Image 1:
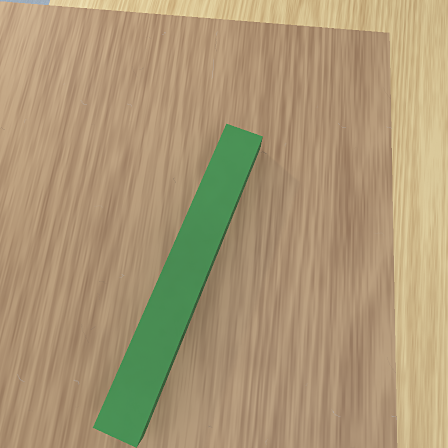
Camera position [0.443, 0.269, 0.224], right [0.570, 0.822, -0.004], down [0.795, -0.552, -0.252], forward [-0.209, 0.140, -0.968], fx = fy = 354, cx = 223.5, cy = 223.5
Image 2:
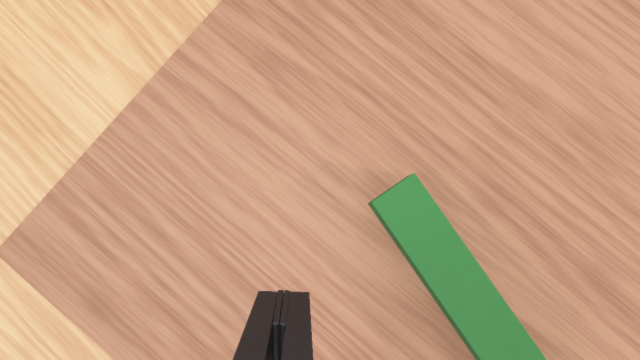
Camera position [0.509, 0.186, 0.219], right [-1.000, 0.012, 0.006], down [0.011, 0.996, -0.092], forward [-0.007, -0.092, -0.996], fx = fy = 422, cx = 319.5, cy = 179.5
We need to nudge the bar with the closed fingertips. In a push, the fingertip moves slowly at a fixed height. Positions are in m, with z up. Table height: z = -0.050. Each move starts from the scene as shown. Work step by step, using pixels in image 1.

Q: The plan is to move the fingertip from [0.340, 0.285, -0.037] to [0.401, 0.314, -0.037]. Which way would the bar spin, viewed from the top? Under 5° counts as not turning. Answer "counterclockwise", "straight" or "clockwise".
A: Center of mass: [187, 269]
Path: [166, 192] to [242, 233]
Looking along the push, its line passes 0.043 m left of the center of mass.
Pushing on the left turns it clockwise.
Answer: clockwise

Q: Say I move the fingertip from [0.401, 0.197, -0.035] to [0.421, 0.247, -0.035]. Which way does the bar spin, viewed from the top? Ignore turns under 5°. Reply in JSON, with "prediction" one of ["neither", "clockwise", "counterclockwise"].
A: Center of mass: [187, 269]
Path: [107, 325] to [182, 309]
Looking along the push, its line passes 0.028 m right of the center of mass.
Pushing on the right turns it counterclockwise.
Answer: {"prediction": "counterclockwise"}

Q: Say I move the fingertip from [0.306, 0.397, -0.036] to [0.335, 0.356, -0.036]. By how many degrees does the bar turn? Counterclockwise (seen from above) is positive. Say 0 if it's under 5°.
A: Center of mass: [187, 269]
Path: [257, 89] to [237, 139]
Looking along the push, its line passes 0.001 m right of the center of mass.
That leaves almost no lever to turn it.
Answer: 0
